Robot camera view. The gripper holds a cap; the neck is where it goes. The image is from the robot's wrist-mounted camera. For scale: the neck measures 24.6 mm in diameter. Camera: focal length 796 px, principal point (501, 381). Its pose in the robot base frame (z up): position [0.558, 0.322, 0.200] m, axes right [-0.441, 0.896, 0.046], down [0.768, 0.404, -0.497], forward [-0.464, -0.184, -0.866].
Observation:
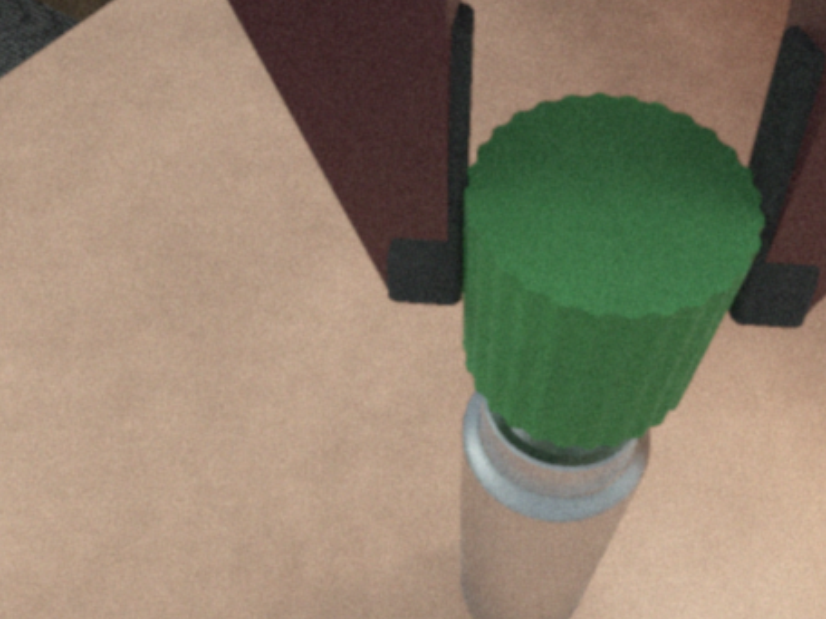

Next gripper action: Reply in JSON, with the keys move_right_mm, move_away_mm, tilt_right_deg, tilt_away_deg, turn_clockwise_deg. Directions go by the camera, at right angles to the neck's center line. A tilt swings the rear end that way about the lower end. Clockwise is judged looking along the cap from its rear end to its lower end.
{"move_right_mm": -0.1, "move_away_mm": 0.3, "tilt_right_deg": 0, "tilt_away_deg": 0, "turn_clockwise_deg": 0}

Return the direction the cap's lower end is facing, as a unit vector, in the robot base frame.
[0.01, 0.00, -1.00]

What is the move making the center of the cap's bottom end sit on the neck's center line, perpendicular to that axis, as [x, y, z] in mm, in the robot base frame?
[-0.3, -0.1, 0.0]
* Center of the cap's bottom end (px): (577, 344)
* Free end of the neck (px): (565, 393)
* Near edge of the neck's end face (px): (548, 464)
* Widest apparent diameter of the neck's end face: 160 px
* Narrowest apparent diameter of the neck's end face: 137 px
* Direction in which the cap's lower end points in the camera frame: [-0.05, 0.50, 0.86]

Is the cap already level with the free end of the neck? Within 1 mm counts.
No
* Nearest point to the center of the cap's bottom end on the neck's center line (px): (577, 343)
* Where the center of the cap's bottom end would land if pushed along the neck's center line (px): (565, 395)
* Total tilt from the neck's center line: 0°
